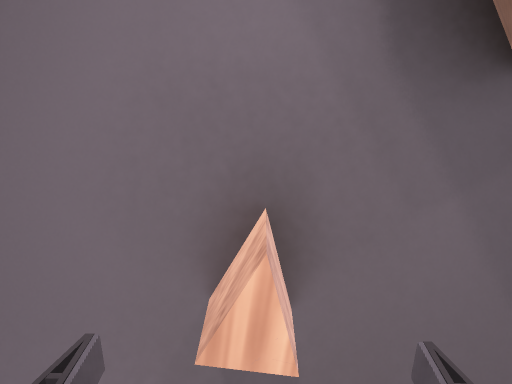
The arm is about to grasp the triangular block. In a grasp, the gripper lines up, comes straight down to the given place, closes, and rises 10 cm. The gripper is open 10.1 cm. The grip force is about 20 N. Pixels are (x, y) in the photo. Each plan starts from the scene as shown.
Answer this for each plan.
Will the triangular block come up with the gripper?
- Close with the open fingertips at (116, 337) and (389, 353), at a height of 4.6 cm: No.
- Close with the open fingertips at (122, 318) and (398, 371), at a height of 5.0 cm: No.
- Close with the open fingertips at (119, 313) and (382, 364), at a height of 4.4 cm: No.
